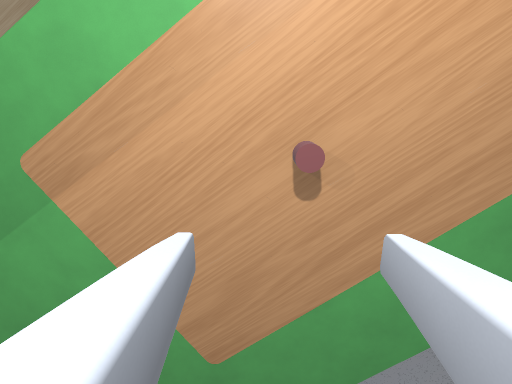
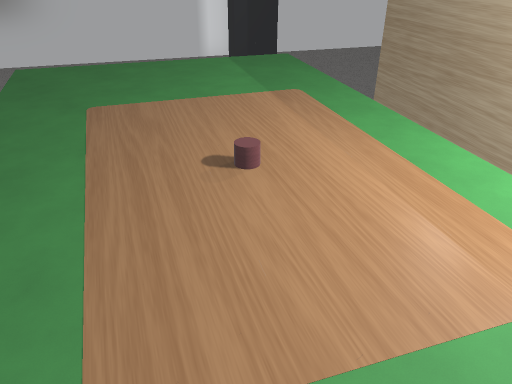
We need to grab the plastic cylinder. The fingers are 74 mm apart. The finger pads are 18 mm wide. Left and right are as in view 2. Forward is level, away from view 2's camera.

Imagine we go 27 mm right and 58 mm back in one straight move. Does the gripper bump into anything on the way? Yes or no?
No
